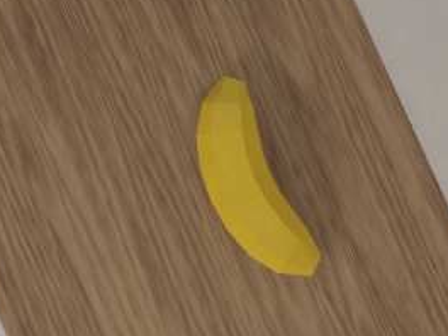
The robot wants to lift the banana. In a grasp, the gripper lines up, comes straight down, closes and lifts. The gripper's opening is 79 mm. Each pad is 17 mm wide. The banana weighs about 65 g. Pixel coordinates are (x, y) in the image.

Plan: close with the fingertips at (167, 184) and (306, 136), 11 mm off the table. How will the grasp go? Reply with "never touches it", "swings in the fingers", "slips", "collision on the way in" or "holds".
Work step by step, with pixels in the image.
Way in: clear.
The fingers overlap it by 19 mm from their tips.
Width at the pads: 35 mm
Once gripped, the pads press on it head-on.
Weight: about 65 g
Center of mass: (247, 183), 15 mm horizontally from the middle of where it's gripped
The pads can hold that.
Answer: holds
